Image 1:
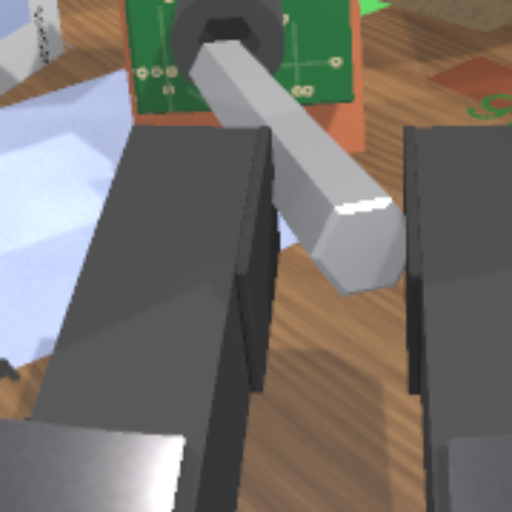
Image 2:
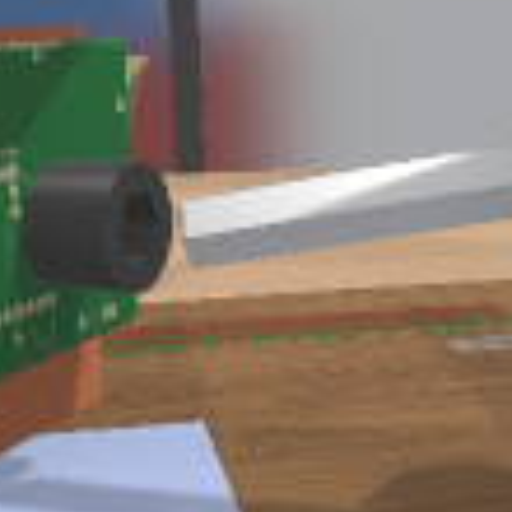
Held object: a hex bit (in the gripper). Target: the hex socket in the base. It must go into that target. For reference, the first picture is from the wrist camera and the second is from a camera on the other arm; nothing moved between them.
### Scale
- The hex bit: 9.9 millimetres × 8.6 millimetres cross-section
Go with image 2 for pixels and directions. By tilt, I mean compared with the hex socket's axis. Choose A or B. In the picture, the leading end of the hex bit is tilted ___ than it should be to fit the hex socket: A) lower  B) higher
A
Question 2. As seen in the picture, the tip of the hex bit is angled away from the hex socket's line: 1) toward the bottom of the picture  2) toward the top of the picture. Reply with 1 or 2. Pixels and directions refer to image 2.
1
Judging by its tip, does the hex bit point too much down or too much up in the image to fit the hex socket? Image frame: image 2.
down
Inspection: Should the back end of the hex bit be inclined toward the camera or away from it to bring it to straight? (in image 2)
The back end should be inclined 10° toward the camera.
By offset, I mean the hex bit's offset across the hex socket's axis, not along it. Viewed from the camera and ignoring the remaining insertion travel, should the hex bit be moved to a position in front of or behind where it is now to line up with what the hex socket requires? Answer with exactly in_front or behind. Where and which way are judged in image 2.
behind
